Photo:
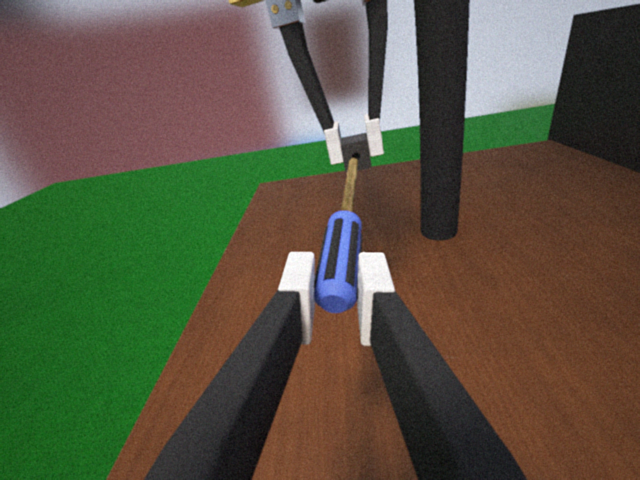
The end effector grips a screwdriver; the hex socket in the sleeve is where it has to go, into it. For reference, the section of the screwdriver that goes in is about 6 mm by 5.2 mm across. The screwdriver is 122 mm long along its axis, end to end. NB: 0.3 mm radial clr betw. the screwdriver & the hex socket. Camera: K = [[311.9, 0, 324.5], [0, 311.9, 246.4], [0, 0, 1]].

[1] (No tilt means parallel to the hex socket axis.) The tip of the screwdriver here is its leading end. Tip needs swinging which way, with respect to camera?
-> Away from the camera.
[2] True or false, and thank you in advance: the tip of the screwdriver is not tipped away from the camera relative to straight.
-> True
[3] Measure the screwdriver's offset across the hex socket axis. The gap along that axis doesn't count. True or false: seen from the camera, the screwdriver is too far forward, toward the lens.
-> True
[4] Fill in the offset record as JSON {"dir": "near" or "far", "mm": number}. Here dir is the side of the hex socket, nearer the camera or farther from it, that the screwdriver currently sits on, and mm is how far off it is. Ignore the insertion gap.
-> {"dir": "near", "mm": 1.6}
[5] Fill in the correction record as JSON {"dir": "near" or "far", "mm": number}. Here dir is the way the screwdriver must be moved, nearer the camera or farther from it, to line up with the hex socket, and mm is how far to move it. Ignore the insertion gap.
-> {"dir": "far", "mm": 1.6}
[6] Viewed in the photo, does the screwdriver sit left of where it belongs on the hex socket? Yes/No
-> Yes
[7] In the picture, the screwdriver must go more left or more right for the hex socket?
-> More right
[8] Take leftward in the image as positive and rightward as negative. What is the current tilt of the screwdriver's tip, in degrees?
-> -4°
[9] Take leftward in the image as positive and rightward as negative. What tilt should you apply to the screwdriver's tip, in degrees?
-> 4°
